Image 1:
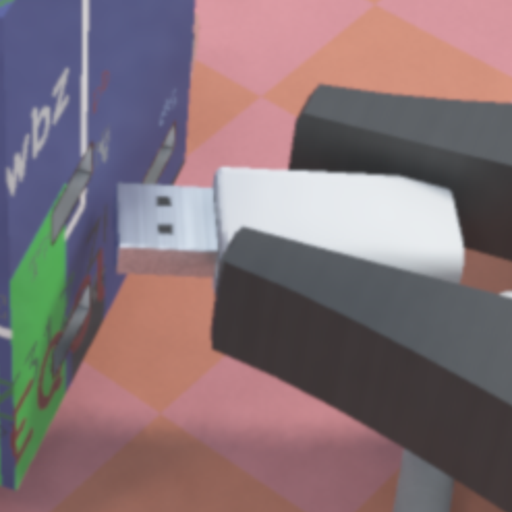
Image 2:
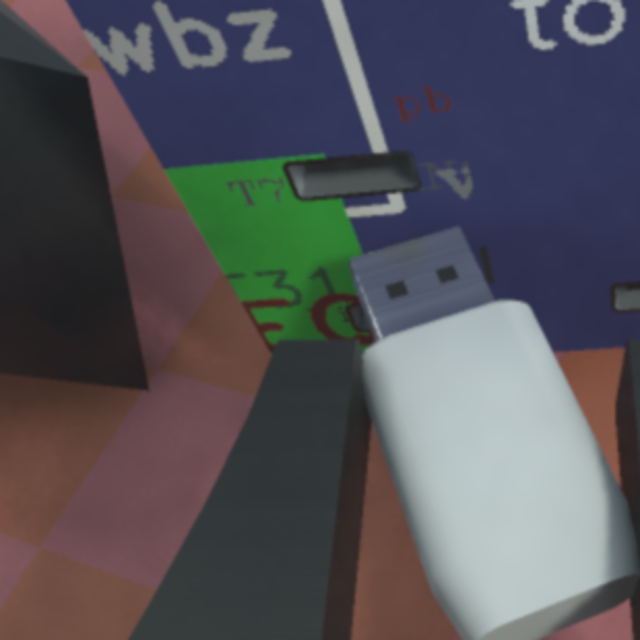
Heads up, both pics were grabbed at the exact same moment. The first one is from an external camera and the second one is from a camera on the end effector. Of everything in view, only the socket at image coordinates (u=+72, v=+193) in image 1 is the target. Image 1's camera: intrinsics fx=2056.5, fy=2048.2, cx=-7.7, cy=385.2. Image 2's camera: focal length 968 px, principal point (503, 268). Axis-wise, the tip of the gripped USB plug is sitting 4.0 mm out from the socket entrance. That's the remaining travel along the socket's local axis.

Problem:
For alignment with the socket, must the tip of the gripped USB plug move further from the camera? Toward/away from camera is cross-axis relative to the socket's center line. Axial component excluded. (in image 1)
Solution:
No
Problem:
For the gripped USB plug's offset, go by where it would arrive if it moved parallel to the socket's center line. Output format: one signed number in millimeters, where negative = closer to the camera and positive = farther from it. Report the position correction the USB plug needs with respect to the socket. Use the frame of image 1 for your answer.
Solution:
-8.7
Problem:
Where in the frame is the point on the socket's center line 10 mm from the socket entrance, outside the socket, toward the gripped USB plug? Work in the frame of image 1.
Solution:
(153, 215)
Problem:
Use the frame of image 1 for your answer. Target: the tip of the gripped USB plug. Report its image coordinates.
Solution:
(115, 227)
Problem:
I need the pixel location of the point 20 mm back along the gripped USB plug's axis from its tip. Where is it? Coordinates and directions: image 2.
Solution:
(472, 411)
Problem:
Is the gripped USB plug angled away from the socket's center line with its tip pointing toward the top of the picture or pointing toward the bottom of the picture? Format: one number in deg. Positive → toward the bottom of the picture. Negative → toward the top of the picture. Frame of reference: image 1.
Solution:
+13
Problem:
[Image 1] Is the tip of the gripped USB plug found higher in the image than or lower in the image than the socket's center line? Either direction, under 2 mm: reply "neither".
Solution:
Lower
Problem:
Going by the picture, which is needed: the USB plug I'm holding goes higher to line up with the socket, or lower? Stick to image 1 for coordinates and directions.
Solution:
higher
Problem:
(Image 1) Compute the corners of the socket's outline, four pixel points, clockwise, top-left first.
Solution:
(91, 144), (91, 173), (52, 242), (52, 213)
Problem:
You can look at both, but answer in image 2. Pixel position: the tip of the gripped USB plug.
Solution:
(406, 253)
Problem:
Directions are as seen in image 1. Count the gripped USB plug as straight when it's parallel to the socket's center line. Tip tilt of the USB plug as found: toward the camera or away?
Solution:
As found, the tip is tilted 18° toward the camera.
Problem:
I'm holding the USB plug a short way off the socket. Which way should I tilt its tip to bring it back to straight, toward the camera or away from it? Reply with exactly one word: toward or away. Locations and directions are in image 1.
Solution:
away
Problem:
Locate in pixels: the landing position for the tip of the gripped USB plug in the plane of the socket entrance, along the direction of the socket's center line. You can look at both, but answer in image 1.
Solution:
(84, 218)
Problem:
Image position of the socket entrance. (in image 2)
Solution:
(352, 176)
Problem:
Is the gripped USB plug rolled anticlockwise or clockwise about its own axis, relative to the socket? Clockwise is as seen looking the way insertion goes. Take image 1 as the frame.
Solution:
Clockwise
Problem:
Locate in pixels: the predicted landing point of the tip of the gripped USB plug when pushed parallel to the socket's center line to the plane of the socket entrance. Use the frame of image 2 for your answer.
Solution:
(408, 225)
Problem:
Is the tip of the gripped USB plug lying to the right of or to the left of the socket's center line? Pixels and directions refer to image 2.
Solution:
Right
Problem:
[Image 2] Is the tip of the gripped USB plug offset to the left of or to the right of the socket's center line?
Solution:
Right
